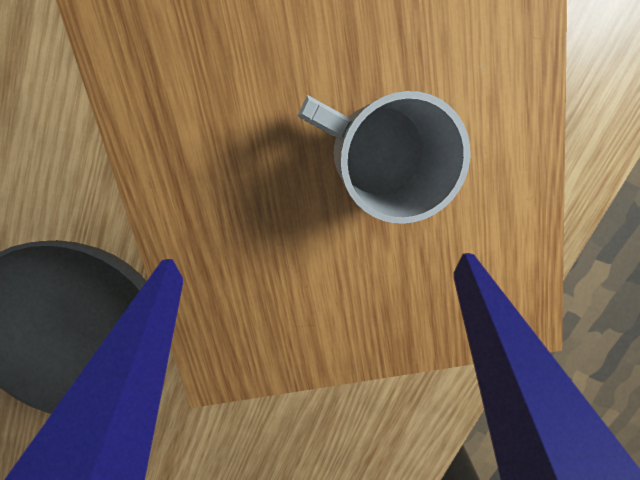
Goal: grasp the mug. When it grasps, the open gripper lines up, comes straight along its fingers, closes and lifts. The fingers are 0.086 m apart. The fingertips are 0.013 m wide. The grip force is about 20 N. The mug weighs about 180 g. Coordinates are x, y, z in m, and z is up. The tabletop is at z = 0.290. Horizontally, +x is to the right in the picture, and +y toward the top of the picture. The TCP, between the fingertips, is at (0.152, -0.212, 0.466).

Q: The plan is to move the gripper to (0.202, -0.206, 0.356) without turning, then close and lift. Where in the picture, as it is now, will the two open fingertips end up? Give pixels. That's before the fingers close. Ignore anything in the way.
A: (328, 192) and (474, 189)

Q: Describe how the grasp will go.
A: It's held firmly, and lifts cleanly.
